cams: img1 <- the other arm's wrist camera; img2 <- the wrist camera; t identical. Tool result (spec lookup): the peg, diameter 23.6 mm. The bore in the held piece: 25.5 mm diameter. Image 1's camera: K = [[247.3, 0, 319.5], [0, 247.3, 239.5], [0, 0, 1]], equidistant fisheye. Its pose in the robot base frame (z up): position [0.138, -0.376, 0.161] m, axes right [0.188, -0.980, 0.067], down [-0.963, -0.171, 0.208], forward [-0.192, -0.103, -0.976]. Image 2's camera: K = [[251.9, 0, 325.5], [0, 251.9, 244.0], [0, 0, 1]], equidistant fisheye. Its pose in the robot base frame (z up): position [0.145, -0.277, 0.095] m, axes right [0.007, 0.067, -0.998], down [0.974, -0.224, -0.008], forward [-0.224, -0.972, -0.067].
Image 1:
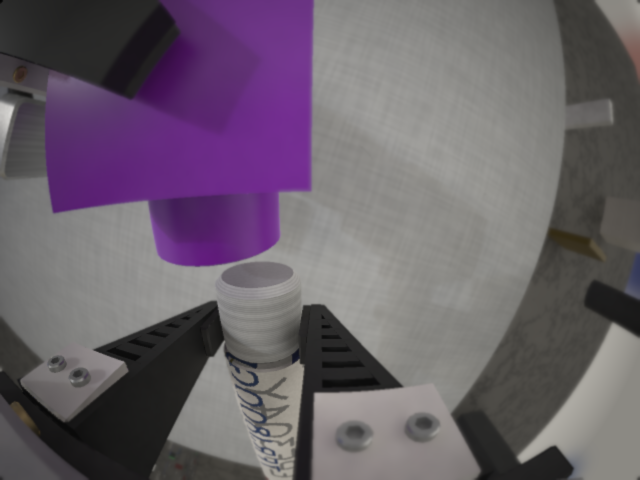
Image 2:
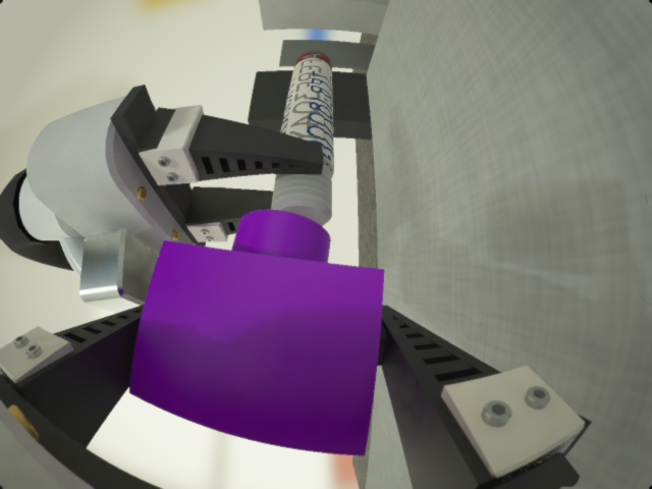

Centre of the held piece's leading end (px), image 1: [218, 239]
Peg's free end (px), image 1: [257, 272]
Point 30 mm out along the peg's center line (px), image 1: [253, 157]
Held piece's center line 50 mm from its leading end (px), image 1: [214, 34]
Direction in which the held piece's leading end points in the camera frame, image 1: [-0.01, 0.94, 0.35]
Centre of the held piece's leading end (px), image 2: [284, 234]
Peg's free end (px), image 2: [301, 219]
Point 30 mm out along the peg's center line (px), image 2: [297, 298]
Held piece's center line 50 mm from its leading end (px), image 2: [256, 390]
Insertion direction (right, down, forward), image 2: [0.01, -0.92, 0.40]
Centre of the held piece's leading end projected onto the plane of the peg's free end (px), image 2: [286, 207]
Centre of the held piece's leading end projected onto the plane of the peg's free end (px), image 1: [222, 279]

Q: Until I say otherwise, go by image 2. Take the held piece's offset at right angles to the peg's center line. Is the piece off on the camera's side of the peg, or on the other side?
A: the camera's side

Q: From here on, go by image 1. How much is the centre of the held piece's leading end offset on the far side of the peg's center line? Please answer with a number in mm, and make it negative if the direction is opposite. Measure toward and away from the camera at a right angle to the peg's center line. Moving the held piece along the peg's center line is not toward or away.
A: -2

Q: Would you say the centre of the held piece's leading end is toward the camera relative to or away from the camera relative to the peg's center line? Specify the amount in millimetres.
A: Toward, 2 mm
